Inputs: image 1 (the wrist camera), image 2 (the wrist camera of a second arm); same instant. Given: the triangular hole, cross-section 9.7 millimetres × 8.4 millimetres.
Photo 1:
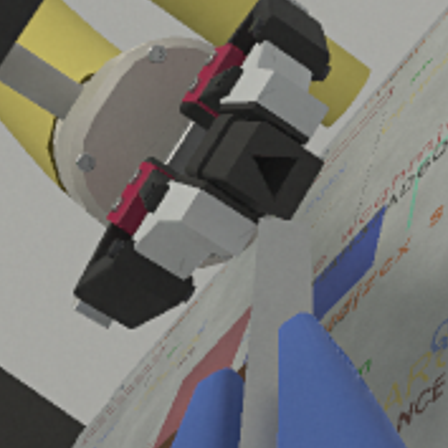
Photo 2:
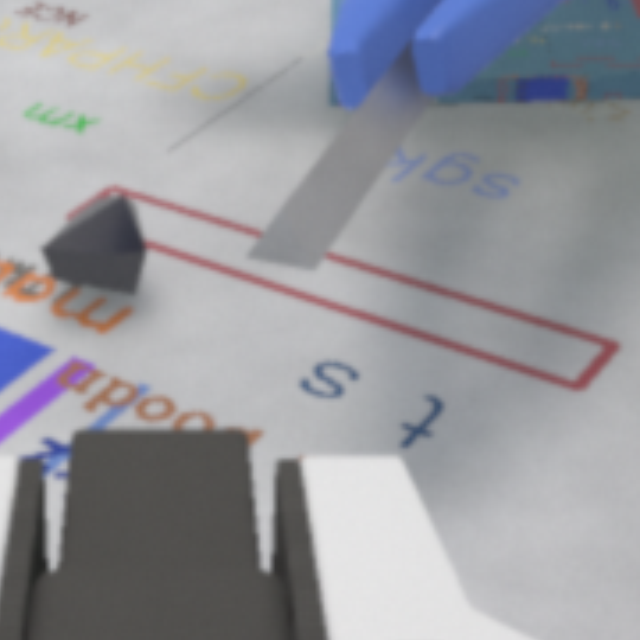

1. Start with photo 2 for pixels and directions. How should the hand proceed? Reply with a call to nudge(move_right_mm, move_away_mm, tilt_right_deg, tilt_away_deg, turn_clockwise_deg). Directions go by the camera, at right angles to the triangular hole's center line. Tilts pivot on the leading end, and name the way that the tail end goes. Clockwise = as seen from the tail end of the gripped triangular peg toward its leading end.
nudge(-13.2, 4.5, -23, 4, 0)

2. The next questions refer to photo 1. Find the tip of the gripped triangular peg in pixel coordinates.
(283, 233)

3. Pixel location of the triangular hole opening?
(275, 170)

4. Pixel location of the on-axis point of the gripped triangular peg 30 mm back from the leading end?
(280, 323)

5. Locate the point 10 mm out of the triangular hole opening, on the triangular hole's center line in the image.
(290, 173)

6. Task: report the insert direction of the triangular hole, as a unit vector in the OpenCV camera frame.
[-0.30, 0.02, 0.95]

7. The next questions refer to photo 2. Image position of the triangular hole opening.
(159, 513)

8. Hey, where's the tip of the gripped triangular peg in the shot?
(280, 245)

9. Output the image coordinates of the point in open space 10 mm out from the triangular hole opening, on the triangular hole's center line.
(159, 451)

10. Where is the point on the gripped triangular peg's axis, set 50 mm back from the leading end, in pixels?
(408, 72)

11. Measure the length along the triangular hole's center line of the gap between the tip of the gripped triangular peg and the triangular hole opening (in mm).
43.0 mm

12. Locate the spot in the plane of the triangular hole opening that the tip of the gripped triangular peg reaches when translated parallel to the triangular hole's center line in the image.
(316, 454)

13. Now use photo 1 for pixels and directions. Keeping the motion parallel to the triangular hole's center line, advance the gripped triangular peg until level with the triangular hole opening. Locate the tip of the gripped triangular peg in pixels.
(219, 210)
